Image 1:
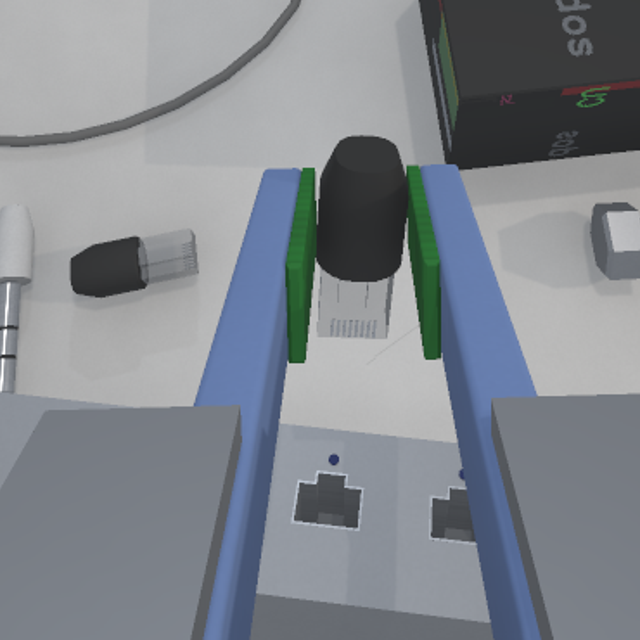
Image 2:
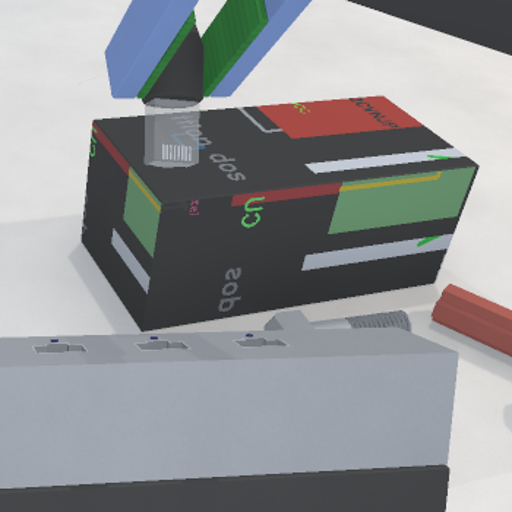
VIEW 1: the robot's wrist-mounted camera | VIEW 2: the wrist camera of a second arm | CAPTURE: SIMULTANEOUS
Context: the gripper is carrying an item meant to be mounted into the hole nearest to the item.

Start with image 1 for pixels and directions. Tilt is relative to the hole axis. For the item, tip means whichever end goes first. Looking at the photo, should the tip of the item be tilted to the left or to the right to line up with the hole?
To the right.
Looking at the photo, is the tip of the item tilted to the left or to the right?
To the left.
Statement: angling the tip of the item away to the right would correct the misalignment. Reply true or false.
true
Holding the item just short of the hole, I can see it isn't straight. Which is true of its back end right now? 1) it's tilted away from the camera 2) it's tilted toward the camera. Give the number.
1
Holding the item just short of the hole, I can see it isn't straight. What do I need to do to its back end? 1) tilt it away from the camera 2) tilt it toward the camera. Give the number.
2
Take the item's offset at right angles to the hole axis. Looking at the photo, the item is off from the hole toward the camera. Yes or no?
No
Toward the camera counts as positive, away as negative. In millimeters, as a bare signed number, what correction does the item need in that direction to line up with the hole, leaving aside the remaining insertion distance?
7.5
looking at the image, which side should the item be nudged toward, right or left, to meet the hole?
left
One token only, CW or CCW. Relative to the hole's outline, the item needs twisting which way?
CW
